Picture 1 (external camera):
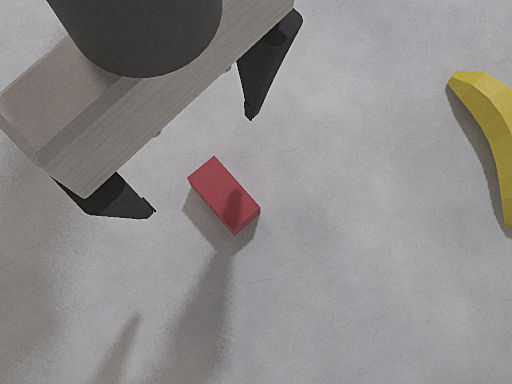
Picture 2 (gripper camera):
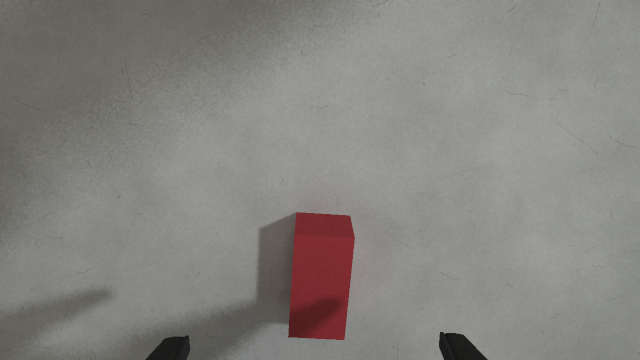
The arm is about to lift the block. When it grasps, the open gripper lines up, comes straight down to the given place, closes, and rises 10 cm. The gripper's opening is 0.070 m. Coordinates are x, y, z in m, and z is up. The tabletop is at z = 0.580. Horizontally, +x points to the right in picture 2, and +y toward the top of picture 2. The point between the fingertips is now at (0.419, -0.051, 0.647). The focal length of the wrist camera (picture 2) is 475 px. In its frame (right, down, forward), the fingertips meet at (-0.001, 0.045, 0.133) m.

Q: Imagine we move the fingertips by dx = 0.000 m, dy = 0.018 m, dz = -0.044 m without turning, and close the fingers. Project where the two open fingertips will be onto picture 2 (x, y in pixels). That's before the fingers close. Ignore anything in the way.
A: (215, 223) and (411, 221)

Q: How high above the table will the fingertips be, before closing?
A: 0.024 m

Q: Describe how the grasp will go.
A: The fingers miss it, and close on air.
